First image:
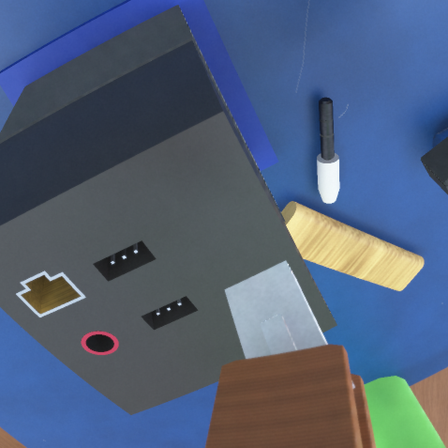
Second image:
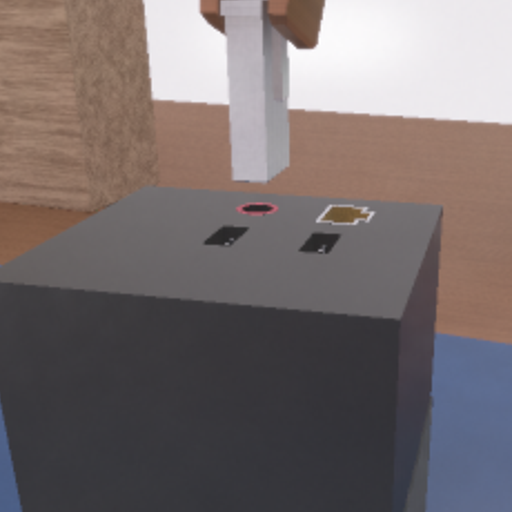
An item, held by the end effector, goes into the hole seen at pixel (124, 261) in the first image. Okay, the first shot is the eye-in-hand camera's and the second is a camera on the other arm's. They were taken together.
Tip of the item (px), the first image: (260, 283)
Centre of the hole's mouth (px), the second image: (320, 242)
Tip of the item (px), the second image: (262, 173)
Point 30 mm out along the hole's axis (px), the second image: (320, 84)
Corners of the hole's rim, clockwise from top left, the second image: (313, 232), (342, 234), (328, 253), (297, 251)
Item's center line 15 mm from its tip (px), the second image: (259, 75)
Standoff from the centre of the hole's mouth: 19 mm
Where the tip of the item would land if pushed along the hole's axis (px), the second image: (266, 287)
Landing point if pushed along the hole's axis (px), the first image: (237, 220)
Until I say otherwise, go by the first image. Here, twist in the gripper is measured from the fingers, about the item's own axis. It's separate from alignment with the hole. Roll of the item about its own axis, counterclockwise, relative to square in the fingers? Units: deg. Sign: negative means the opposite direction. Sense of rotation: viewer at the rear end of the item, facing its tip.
0
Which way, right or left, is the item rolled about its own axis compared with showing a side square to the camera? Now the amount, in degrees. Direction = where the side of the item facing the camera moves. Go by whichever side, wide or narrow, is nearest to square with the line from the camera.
8° left
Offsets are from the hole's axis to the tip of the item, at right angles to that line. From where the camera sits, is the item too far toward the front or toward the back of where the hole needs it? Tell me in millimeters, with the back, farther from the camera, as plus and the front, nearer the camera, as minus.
-6 mm
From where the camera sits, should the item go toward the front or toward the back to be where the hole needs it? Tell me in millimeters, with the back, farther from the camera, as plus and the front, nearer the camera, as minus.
+6 mm
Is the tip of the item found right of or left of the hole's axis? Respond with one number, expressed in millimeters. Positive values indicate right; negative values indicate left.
25
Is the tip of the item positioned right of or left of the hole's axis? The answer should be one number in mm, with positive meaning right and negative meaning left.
25
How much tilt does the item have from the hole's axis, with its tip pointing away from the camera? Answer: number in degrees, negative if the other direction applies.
0
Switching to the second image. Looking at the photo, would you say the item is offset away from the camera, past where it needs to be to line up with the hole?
No
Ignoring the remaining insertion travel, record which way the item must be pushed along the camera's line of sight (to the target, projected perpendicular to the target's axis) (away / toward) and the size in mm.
Away, 24 mm
